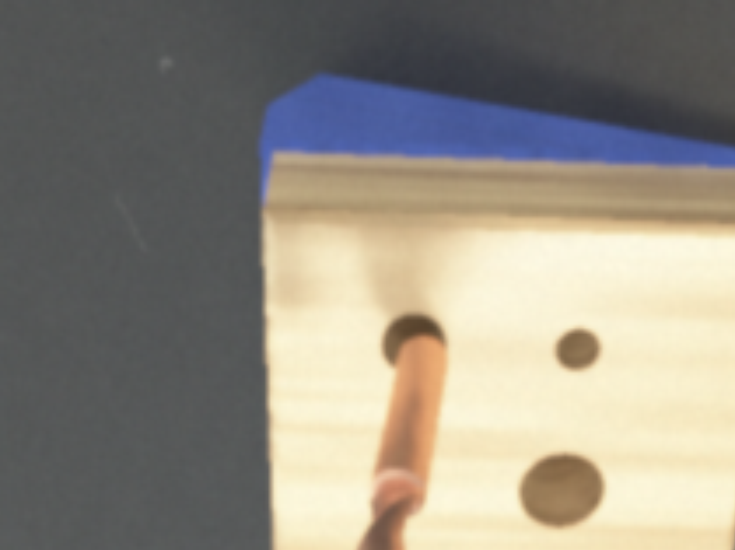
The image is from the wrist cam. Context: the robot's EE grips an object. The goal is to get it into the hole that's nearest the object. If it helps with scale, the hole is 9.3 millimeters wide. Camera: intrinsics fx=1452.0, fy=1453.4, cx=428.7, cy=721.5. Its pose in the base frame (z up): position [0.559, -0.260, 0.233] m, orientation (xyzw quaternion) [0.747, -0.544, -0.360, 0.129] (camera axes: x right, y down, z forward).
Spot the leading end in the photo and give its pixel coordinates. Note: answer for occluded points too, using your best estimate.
[424, 358]
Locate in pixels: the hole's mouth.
[414, 344]
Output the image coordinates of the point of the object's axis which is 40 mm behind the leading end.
[393, 516]
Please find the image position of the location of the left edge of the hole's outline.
[380, 345]
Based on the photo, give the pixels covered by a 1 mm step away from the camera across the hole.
6.7
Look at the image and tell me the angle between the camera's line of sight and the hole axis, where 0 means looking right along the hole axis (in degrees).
26°
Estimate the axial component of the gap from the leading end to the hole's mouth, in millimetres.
4.9 mm
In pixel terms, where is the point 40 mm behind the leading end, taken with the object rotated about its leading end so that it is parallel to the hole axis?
[427, 519]
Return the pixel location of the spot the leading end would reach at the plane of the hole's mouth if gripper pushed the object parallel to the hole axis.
[423, 341]
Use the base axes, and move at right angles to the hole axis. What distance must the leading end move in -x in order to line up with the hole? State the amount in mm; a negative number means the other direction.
+0.6
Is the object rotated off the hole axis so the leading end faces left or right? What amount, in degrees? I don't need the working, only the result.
right, 6°
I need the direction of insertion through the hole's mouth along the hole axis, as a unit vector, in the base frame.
[-0.05, 0.41, -0.91]
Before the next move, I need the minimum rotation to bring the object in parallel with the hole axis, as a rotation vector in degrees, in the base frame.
[6, 0, 0]
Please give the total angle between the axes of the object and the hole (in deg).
6°
